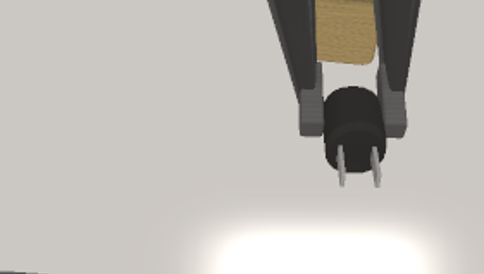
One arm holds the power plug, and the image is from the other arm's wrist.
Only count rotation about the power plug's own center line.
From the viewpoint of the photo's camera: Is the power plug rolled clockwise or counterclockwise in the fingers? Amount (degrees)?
0 degrees
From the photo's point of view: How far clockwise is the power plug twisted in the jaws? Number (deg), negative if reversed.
0
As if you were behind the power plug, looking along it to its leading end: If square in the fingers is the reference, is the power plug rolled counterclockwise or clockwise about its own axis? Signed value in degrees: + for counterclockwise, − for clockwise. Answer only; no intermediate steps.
0
